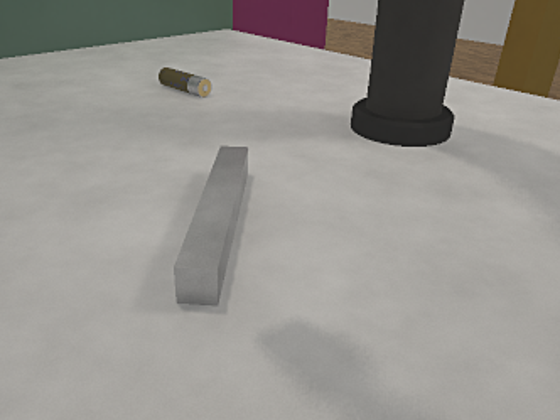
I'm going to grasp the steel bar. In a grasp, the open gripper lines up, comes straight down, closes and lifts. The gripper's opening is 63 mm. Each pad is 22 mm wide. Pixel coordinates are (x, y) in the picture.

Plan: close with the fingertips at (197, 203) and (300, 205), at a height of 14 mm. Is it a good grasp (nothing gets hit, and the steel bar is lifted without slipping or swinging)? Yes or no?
Yes
